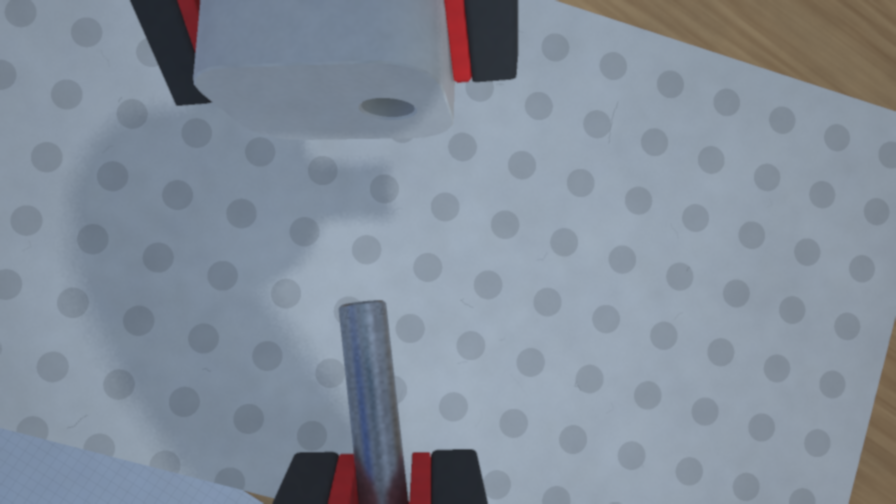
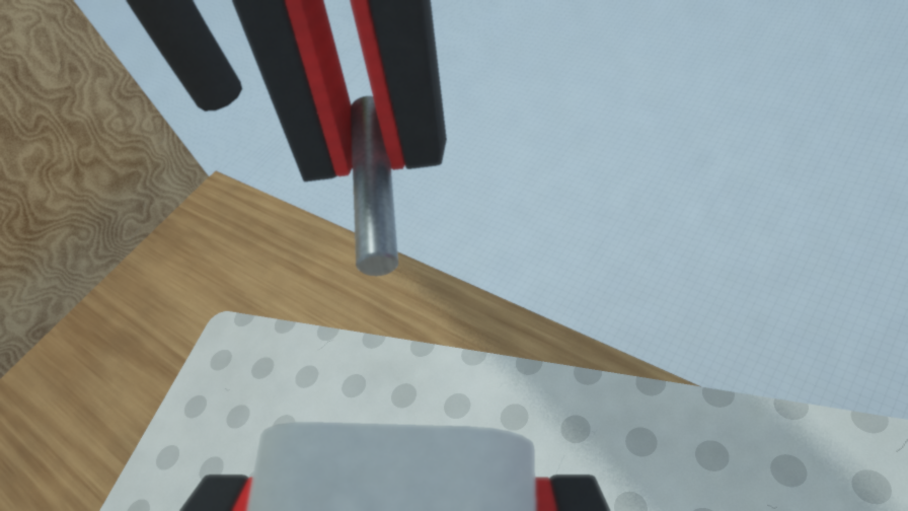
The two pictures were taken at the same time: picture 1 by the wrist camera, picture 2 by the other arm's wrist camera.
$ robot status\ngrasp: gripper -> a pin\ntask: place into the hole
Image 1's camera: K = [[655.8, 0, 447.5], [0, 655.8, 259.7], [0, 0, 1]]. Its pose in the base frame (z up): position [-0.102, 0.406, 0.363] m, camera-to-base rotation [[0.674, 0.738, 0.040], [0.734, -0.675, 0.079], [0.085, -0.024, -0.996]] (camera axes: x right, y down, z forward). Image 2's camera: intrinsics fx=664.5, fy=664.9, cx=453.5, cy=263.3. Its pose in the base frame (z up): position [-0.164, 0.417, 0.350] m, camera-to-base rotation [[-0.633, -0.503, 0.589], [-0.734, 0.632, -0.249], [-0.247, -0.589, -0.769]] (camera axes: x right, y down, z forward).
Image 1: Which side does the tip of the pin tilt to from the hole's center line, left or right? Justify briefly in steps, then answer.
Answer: Tip at (362, 302)
20 mm back along its center line: (379, 465)
If it were straight, that would be at (353, 467)
The difference has a component of 25.8 px right
At about 8.29 px/mm, that's 25.8 / 8.29 = 3.1 mm
Its back end leans asin(3.1 / 20) = 9° that way, so its tip points left
So: Left

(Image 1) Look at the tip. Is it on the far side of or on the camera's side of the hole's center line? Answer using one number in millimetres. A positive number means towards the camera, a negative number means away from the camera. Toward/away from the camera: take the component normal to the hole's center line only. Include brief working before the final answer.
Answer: Image 1: tip at (362, 302), hole at (387, 109)
Image 2: tip at (377, 266), hole at (344, 453)
Let g be the gap along the axis, d the offset away from image 1's camera, and s the offset to the right in image 1
s ≈ -2.1 mm
In image 1 it looks 23.9 mm out along the axis: 0.93 g + 0.36 d = 23.9
In image 2 it looks 25.8 mm out along the axis: 0.97 g - 0.2 d - 0.1 s = 25.8
Solving: g = 26.1 mm, d = -1.2 mm
So: 1.2

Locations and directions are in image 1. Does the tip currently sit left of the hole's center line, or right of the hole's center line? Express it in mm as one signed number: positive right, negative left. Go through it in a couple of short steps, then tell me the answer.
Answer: Tip at (362, 302), hole at (387, 109)
Gap along the axis ≈ 26.0 mm
Pushed straight in, it lands at (371, 105)
Its miss has a component of 16.1 px left
Scale that way ≈ 7.6 px/mm
Offset = 16.1 / 7.6 = 2.1 mm
So: -2.1

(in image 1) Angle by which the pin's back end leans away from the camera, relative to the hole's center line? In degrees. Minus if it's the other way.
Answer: 1
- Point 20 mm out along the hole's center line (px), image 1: (381, 257)
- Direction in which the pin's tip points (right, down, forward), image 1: [-0.12, -0.98, 0.12]
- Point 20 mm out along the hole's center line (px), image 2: (361, 309)
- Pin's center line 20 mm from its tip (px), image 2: (371, 159)
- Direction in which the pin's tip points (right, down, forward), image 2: [0.11, 0.84, -0.54]
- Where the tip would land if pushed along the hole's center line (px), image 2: (357, 451)

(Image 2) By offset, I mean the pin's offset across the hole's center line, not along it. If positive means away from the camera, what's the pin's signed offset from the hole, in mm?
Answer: -1.8 mm

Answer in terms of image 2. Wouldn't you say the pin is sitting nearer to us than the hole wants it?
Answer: Yes

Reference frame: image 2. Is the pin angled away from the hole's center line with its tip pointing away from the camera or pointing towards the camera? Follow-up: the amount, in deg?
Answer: 4° towards

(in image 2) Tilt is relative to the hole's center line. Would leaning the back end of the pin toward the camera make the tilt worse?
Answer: No
